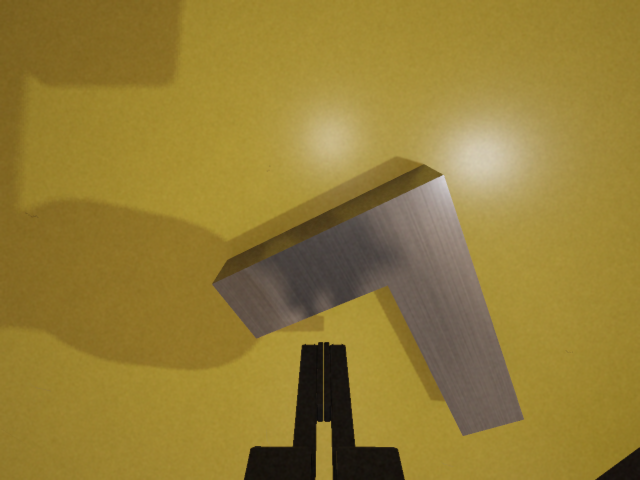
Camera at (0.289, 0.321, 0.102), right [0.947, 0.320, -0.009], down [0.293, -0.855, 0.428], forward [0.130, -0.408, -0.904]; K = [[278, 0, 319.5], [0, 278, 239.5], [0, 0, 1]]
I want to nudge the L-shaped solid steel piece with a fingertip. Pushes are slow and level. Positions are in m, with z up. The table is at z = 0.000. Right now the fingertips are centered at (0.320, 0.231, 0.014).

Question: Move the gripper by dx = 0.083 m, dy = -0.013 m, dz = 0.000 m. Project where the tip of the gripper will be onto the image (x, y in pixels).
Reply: (473, 408)

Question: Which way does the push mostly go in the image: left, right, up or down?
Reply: right

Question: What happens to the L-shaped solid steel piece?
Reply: It slides, and turns counterclockwise by about 10° (seen from above).

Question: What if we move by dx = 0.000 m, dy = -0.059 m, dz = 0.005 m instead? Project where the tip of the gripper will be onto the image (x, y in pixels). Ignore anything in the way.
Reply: (285, 438)

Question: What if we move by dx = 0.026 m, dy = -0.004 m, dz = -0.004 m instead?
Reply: (374, 363)

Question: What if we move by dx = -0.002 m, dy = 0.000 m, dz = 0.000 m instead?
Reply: (320, 348)

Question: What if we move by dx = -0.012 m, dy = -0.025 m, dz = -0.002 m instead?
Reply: (281, 376)

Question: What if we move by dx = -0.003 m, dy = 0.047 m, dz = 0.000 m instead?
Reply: (357, 258)
